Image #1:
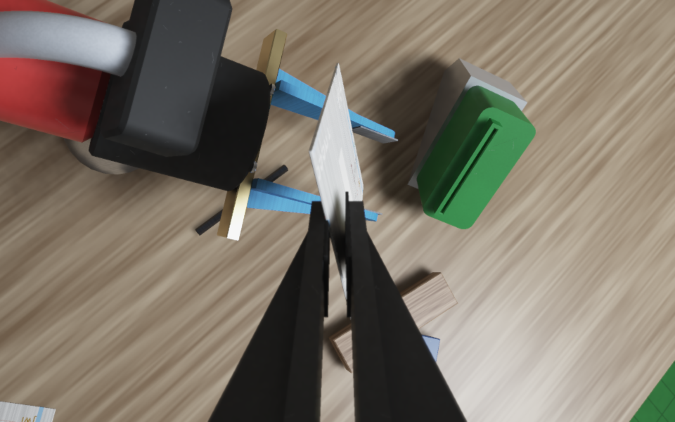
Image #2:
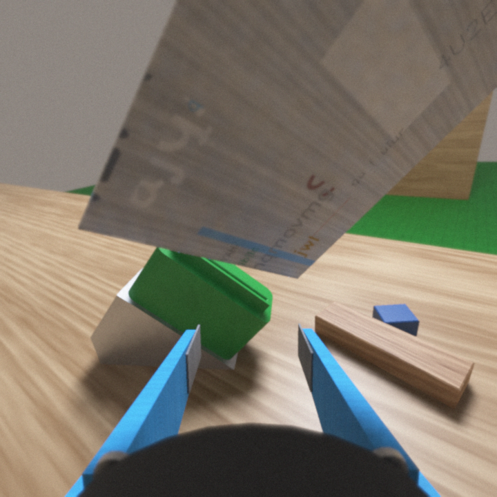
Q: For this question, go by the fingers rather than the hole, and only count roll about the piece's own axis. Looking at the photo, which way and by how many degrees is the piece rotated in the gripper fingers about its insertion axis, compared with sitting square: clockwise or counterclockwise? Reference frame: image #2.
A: counterclockwise, 12°

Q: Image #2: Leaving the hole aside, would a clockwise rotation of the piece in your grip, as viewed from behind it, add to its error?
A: No

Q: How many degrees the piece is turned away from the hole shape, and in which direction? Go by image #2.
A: 35° counterclockwise

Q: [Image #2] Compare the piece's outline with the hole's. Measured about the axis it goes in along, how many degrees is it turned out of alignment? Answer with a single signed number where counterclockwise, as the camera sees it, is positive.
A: +35 degrees

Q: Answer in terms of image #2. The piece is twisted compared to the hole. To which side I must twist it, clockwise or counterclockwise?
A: Clockwise

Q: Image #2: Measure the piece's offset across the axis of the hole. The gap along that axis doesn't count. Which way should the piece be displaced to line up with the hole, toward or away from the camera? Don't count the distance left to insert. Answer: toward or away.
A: away

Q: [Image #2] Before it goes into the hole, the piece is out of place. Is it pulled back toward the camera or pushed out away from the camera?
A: Pulled back

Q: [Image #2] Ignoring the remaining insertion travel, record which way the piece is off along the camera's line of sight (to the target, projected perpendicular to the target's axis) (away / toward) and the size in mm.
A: Toward, 75 mm

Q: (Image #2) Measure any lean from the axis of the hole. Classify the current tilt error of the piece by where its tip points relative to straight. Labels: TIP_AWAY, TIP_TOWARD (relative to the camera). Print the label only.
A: TIP_AWAY

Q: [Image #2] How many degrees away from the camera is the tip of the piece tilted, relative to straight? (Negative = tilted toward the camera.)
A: 3°

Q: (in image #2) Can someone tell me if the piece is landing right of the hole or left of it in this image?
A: It's landing left of it.
